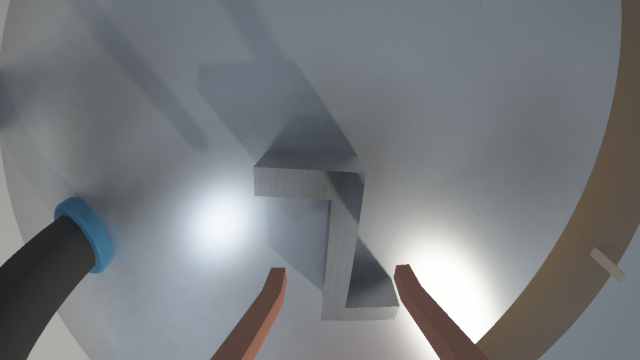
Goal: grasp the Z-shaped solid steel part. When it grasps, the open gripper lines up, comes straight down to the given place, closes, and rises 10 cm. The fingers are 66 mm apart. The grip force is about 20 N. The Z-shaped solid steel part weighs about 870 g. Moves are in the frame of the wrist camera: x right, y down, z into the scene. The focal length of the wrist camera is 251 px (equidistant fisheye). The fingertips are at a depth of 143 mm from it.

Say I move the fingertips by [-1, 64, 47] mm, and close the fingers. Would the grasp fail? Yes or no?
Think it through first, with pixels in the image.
Open fingertips: [294, 321] and [372, 319]
Their height above the table: 21 mm
Way in: clear.
Between the pads: nothing. They close 9 mm to the side of it.
Answer: Yes
